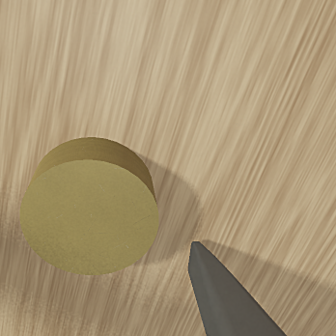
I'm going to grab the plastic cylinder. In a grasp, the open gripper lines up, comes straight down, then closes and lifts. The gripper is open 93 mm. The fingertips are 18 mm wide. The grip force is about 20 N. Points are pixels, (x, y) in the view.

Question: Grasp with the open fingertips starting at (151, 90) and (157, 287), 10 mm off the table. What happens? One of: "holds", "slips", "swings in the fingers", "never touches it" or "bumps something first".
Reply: slips
